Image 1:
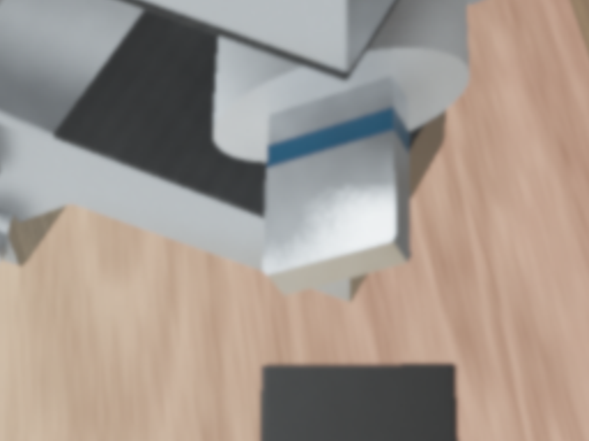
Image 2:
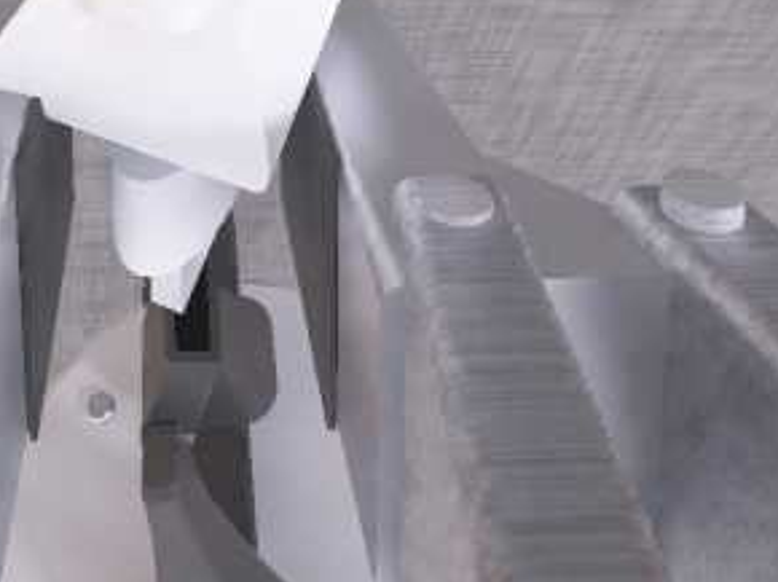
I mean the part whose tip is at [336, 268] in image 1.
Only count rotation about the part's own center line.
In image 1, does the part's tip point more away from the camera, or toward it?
toward
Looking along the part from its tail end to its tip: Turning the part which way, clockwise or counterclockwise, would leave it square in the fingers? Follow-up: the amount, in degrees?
counterclockwise, 24°
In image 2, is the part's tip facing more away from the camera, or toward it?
away
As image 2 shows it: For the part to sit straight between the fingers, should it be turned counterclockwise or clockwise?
counterclockwise
